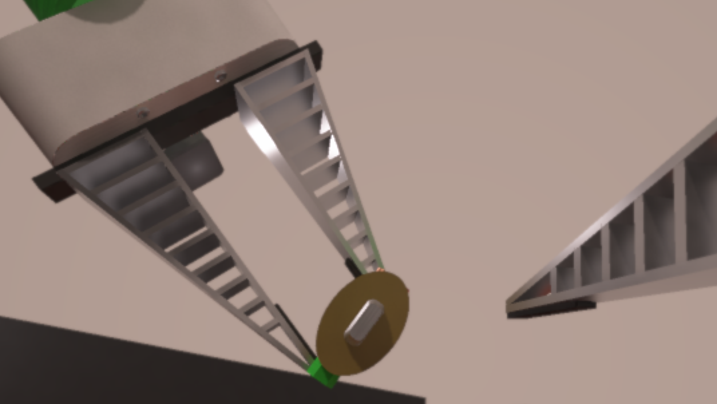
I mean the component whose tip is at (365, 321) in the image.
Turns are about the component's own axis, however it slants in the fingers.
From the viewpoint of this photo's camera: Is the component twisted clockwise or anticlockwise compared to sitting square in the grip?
anticlockwise
